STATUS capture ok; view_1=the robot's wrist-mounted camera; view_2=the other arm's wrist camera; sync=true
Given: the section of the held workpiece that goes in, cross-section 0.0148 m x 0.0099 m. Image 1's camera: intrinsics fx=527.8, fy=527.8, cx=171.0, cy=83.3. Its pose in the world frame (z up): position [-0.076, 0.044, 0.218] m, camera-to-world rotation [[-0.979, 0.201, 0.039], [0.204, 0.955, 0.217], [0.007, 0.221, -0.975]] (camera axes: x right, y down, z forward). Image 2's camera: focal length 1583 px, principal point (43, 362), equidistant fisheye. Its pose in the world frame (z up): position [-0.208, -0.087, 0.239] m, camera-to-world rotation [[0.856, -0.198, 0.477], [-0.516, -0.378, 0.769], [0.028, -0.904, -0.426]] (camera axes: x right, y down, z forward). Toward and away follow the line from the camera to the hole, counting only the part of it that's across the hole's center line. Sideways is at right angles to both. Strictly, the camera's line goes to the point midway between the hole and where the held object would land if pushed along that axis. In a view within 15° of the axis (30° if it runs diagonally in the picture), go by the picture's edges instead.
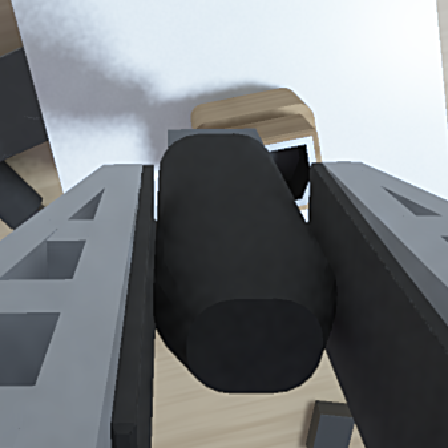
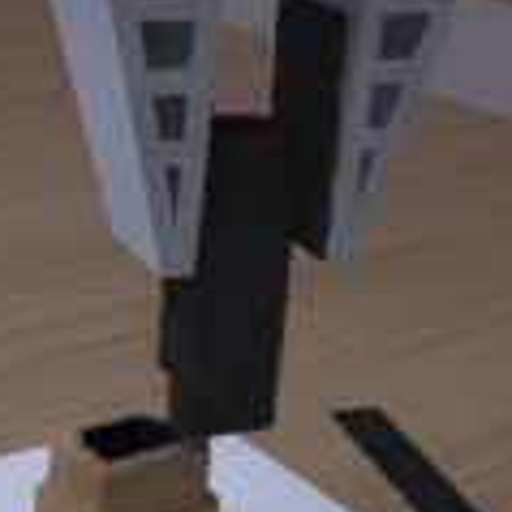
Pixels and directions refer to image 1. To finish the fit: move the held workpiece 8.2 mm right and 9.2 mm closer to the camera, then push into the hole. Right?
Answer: No. That move goes the wrong way. Twist the held workpiece 11° counterclockwise, as seen from its tail end. Move the held workpiece 8.2 mm right and 9.2 mm farther from the camera. Then guide it straight in.
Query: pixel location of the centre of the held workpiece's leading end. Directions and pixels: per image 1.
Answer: (211, 156)
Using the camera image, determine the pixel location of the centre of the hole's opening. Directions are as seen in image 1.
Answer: (268, 178)
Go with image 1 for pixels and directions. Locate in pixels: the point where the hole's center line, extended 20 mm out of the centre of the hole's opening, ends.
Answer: (294, 233)
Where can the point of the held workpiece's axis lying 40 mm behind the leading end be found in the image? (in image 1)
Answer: (244, 301)
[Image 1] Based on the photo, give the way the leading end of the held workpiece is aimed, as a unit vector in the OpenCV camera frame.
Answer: [-0.01, -0.22, 0.98]
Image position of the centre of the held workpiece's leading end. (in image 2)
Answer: (214, 421)
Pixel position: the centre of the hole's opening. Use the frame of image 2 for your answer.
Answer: (130, 436)
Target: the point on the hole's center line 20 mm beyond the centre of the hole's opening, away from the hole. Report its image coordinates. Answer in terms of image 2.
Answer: (137, 315)
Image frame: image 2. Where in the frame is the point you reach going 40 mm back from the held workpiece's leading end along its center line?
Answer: (234, 166)
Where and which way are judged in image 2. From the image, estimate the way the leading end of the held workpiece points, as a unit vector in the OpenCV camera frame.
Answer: [-0.03, 0.90, 0.43]
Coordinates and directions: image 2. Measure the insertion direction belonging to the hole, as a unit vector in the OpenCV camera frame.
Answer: [-0.03, 0.90, 0.43]
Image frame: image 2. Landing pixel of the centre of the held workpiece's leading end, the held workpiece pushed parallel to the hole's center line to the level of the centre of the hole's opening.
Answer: (212, 444)
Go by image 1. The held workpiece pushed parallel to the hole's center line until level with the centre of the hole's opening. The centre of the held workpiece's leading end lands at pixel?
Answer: (209, 148)
